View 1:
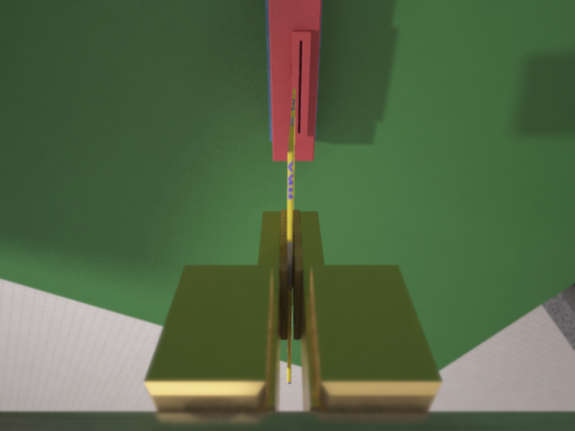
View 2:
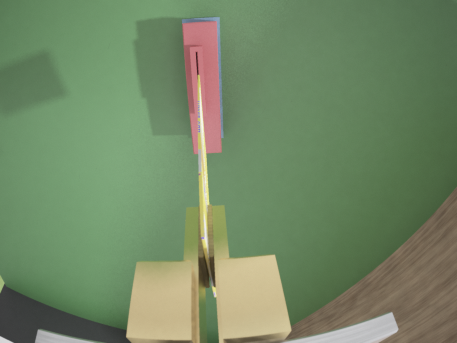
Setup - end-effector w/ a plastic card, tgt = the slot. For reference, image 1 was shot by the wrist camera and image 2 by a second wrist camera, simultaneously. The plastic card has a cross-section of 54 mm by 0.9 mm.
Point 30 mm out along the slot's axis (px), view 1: (301, 109)
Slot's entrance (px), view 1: (300, 90)
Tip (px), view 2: (202, 119)
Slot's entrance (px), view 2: (198, 83)

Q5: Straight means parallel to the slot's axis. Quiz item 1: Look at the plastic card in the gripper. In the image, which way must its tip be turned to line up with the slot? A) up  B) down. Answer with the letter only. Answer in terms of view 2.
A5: B

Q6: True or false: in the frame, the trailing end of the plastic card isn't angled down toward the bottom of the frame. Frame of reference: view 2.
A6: False
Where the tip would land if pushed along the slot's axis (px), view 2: (204, 82)
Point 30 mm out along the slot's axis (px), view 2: (196, 93)
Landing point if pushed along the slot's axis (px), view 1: (291, 91)
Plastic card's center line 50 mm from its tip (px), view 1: (292, 209)
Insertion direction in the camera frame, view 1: [0.00, -0.61, 0.79]

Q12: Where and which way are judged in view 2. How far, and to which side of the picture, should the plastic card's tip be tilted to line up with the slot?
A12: 1.6° to the right

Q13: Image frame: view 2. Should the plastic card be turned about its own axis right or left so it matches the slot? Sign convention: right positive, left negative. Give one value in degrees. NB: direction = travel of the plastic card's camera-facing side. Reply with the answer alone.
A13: 0.0
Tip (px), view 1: (293, 157)

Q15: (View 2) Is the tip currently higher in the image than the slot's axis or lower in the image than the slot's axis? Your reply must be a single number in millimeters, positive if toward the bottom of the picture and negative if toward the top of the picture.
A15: -0.6
